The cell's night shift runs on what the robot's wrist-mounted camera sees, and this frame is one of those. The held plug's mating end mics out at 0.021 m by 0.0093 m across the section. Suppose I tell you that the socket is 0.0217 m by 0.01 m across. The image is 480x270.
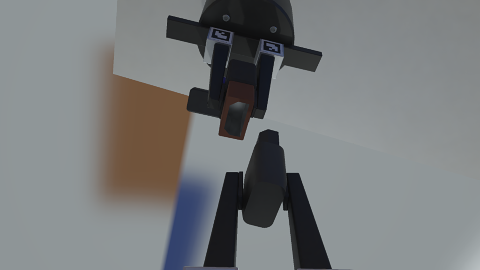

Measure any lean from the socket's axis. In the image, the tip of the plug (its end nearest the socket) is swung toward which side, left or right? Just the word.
right
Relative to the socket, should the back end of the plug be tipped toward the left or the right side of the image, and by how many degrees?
Toward the right side, 2 degrees
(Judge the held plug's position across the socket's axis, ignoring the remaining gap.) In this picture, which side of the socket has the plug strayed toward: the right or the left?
It has strayed toward the right.
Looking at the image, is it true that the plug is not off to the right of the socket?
No
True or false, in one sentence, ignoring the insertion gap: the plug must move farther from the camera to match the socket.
False, it must not move farther from the camera.
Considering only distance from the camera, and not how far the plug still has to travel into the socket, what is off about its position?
It is too far from the camera
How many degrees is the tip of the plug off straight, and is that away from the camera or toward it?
6°, away from the camera
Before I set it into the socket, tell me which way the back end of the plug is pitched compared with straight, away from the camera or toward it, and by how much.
Toward the camera by 6°
